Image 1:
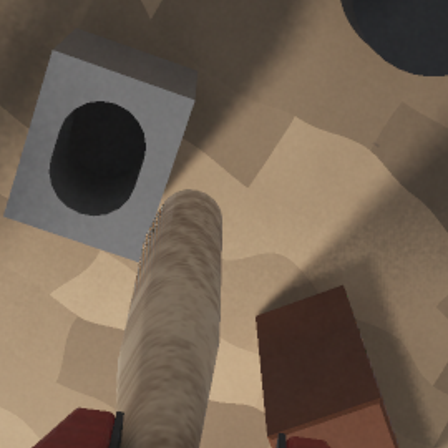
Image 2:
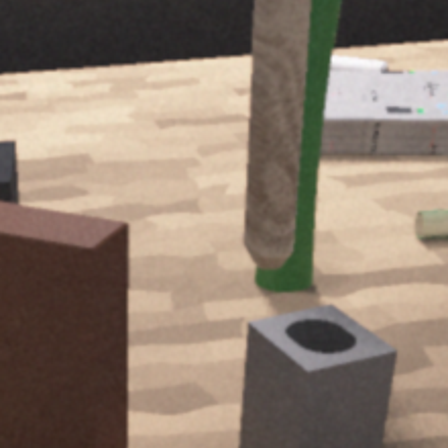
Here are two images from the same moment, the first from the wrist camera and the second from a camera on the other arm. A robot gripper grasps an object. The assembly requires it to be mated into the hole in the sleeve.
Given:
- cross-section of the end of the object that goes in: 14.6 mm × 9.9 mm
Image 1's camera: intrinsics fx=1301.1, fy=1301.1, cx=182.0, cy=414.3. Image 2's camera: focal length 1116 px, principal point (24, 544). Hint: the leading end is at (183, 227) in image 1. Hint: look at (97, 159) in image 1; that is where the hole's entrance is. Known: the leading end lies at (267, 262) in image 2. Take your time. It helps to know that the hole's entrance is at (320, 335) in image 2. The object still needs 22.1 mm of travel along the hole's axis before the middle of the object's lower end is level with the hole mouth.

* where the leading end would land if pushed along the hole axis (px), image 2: (260, 346)
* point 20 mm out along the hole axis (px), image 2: (329, 260)
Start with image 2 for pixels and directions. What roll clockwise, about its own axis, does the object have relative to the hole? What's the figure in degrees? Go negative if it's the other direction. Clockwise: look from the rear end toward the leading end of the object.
+10
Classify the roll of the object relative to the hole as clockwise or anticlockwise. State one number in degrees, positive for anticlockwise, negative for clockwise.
-10
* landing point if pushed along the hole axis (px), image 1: (186, 197)
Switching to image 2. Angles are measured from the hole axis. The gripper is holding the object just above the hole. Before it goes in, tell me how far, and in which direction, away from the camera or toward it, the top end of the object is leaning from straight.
2 degrees, away from the camera
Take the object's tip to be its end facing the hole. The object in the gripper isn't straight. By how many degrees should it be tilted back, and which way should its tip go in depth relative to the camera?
2°, tip away from the camera
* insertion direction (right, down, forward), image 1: [0.02, -0.37, 0.93]
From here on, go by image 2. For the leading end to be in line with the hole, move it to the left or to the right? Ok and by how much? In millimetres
right, 15 mm
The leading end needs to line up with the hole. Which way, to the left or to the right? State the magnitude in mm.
right, 15 mm
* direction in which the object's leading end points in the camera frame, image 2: [0.07, 0.82, 0.57]
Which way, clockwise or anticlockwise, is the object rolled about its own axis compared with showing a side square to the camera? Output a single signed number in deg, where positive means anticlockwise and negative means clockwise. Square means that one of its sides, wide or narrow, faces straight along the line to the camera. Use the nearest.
+21
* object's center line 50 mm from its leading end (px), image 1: (170, 339)
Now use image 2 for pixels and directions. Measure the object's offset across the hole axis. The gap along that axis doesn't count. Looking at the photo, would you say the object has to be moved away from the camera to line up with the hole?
Yes
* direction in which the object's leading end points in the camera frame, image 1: [0.03, -0.40, 0.91]
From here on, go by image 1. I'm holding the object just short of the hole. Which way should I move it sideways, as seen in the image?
Left.
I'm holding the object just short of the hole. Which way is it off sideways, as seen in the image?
Right.
